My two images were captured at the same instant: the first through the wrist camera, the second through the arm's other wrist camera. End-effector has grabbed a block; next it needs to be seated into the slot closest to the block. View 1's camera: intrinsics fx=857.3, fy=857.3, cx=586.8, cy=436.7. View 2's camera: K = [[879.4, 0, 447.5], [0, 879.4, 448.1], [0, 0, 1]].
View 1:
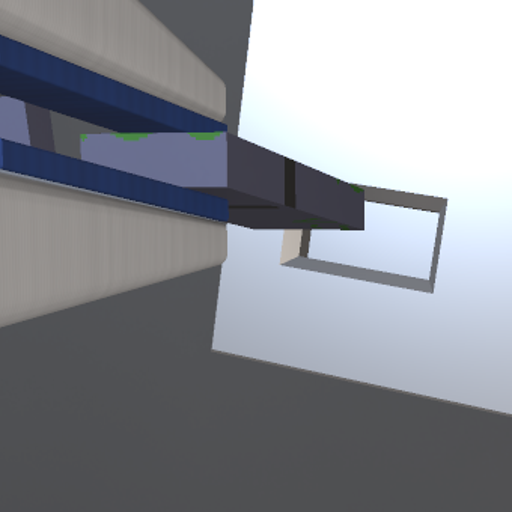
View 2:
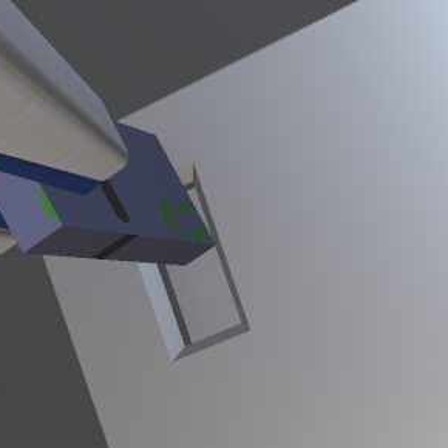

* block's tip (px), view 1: (308, 209)
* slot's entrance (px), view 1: (361, 232)
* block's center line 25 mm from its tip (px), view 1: (185, 170)
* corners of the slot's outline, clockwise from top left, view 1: (300, 187), (434, 209), (423, 278), (291, 254)
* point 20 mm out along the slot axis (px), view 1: (266, 206)
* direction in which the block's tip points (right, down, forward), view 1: [0.18, -0.10, 0.98]
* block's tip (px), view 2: (170, 200)
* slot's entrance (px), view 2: (182, 263)
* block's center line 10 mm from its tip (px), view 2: (124, 191)
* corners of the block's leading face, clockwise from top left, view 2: (125, 156), (155, 134), (216, 245), (185, 265)
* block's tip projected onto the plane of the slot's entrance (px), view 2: (173, 202)
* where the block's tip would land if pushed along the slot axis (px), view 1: (311, 210)

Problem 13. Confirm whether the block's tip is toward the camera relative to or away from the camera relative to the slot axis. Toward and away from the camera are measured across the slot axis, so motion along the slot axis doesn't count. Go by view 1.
away

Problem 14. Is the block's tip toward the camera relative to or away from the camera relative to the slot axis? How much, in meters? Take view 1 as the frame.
away, 0.008 m

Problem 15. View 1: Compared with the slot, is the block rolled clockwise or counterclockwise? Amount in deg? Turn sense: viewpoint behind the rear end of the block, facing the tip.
counterclockwise, 9 degrees

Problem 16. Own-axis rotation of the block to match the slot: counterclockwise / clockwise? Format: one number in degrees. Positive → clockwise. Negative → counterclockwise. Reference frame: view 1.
9

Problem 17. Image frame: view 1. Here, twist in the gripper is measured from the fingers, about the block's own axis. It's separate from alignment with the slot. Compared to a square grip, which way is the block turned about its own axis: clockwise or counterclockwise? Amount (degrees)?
0 degrees

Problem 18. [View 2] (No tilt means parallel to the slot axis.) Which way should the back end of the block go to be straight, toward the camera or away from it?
Away from the camera, by 3°.

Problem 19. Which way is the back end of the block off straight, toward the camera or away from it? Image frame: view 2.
Toward the camera, by 3°.

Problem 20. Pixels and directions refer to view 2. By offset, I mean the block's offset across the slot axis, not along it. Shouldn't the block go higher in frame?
No

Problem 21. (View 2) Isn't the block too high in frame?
Yes
